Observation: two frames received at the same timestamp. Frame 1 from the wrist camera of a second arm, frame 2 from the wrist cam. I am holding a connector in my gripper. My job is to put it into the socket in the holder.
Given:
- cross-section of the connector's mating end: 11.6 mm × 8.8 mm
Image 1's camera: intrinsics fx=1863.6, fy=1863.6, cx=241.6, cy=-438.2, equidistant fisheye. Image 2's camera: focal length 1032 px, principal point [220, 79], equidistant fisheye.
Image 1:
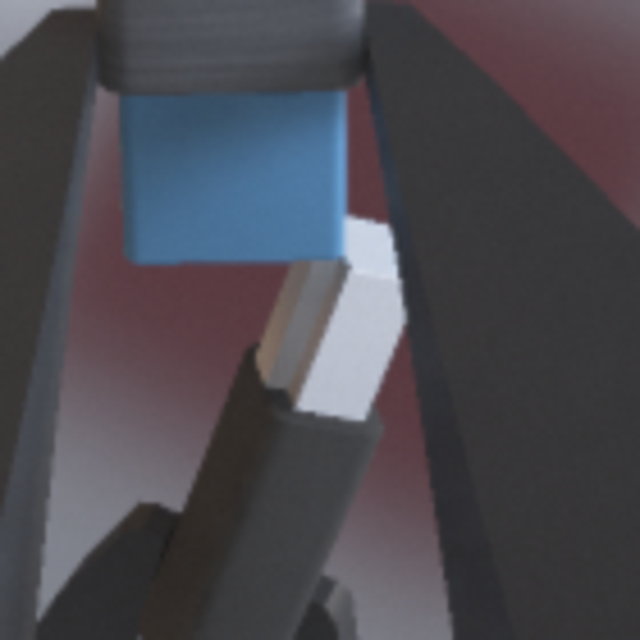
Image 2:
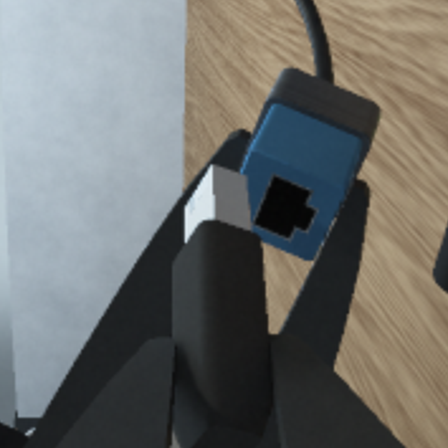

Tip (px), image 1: [370, 246]
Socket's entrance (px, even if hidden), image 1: [234, 219]
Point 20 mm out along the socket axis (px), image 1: [238, 412]
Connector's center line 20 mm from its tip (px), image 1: [297, 428]
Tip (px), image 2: [215, 191]
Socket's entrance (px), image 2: [281, 208]
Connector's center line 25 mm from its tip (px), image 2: [218, 295]
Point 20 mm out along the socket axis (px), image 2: [251, 278]
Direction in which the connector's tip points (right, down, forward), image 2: [-0.02, -0.58, 0.81]
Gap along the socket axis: 2.8 mm
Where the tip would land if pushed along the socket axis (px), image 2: [219, 182]
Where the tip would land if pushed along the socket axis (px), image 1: [370, 217]
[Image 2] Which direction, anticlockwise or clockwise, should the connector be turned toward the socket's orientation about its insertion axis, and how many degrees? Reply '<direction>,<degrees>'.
anticlockwise,9.6
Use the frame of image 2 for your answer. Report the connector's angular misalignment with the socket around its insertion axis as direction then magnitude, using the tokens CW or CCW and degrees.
CW 9.6
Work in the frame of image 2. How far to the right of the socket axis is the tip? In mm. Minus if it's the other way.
-12.0
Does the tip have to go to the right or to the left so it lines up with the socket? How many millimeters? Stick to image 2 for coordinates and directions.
12.0 mm right
